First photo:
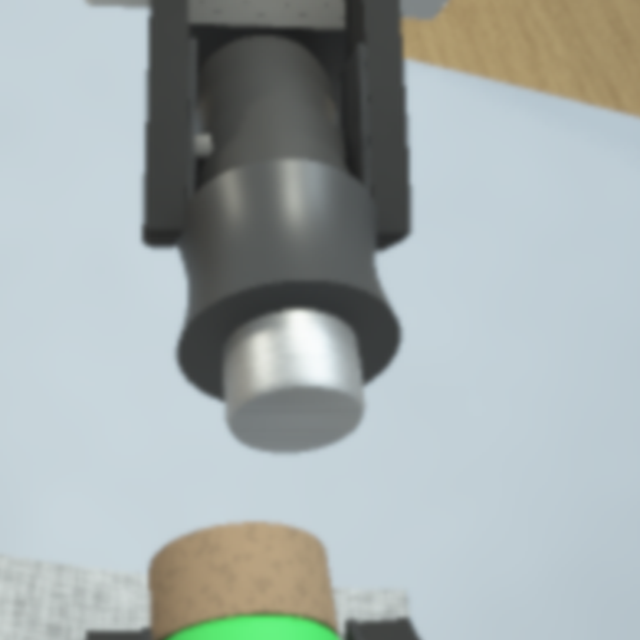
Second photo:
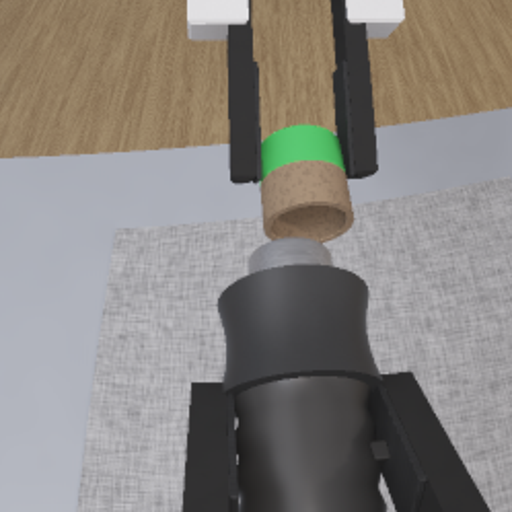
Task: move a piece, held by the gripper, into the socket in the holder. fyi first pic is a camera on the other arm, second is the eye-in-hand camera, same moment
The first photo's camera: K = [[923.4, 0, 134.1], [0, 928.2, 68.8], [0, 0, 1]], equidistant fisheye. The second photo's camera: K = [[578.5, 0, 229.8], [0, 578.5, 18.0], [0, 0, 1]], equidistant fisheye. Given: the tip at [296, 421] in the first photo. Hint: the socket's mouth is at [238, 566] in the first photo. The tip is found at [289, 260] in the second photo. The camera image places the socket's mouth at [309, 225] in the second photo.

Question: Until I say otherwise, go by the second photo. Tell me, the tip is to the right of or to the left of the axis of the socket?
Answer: Left
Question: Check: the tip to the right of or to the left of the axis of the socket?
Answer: Left
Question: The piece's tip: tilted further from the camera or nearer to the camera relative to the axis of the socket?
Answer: Further
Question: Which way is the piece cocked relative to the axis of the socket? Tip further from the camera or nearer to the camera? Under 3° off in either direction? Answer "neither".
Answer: Further
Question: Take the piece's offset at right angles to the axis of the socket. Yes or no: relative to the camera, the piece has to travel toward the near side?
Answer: No
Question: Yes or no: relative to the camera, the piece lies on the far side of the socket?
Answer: No
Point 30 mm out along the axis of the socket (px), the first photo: [221, 387]
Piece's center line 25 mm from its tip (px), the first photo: [281, 271]
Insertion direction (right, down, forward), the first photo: [0.01, 0.51, -0.86]
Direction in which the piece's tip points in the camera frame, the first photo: [-0.03, 0.61, -0.79]
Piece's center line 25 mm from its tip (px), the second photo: [299, 365]
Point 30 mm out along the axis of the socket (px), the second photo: [324, 340]
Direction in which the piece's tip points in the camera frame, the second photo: [-0.01, -0.54, 0.84]
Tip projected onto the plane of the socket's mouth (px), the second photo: [283, 202]
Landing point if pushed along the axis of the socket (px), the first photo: [311, 518]
